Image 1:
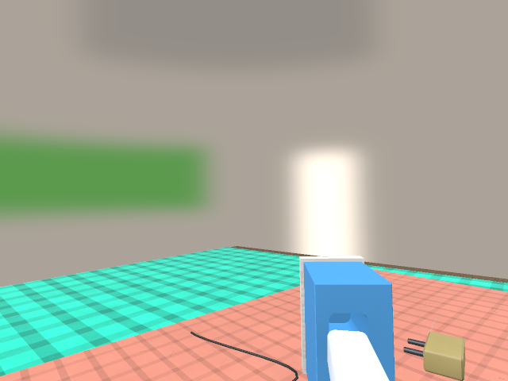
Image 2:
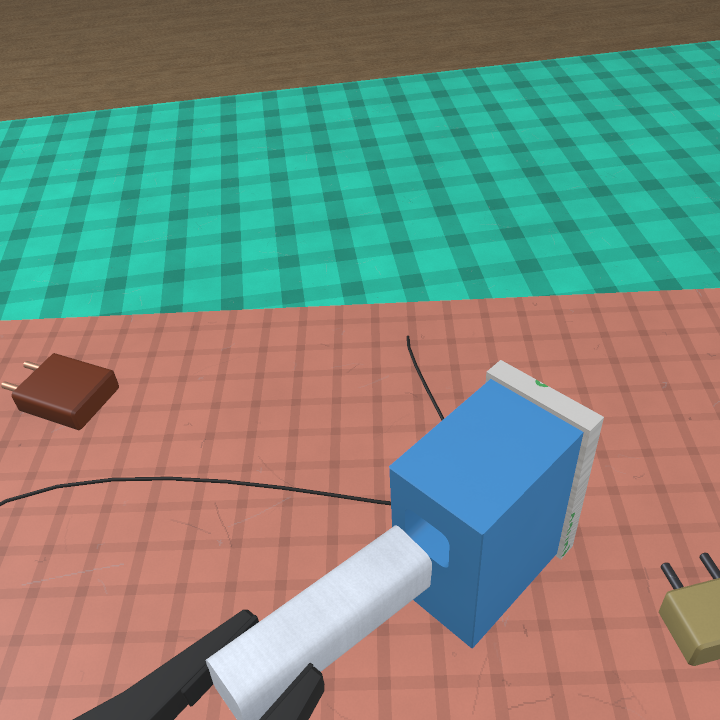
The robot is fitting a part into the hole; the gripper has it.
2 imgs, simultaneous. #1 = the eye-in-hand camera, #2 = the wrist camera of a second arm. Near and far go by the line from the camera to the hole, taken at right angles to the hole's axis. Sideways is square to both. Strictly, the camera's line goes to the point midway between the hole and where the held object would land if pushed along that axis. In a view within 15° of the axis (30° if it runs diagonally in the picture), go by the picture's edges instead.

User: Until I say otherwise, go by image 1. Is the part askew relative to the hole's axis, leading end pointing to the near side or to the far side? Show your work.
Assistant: Leading end at (347, 351)
20 mm back along its center line: (353, 368)
If it were straight, that would be at (357, 371)
The difference has a component of 3.7 px to the near side
At about 2.07 px/mm, that's 3.7 / 2.07 = 1.8 mm
Its rear end leans asin(1.8 / 20) = 5° that way, so its leading end points to the far side
Answer: Far side

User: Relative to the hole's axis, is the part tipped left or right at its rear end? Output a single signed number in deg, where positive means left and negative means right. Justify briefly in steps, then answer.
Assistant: Leading end at (347, 351)
20 mm back along its center line: (353, 368)
If it were straight, that would be at (357, 371)
The difference has a component of 2.9 px left
At about 2.0 px/mm, that's 2.9 / 2.0 = 1.4 mm
Its rear end leans asin(1.4 / 20) = 4° that way, so its leading end points right
Answer: 4

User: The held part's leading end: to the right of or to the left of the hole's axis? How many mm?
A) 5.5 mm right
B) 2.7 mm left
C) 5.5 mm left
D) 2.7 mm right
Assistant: C

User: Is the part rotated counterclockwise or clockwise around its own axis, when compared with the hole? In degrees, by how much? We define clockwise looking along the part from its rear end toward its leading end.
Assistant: Clockwise, 1°

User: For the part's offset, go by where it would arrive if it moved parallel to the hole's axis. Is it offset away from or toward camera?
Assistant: Away

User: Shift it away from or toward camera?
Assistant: Toward

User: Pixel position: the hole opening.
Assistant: (348, 332)

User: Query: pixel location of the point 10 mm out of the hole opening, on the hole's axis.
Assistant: (353, 340)

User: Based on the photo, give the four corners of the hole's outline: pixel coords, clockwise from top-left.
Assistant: (328, 312), (368, 313), (369, 352), (329, 351)

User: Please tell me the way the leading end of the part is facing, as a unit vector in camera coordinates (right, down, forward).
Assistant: [0.17, 0.07, 0.98]

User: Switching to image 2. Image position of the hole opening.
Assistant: (426, 538)

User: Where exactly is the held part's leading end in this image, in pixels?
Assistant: (411, 556)

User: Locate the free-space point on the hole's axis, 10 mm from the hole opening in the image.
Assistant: (409, 554)

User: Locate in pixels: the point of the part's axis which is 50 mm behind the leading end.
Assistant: (310, 631)

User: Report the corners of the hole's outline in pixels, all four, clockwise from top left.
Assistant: (404, 505), (449, 538), (448, 571), (405, 538)

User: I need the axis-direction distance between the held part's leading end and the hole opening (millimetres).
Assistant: 6.3 mm

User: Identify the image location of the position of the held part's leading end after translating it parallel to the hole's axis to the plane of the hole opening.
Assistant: (422, 546)

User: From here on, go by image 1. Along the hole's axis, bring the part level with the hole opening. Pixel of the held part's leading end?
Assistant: (345, 345)

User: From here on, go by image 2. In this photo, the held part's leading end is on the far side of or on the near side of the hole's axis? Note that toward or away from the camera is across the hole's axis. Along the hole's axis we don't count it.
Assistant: Far side

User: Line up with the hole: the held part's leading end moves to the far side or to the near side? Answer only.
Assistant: Near side
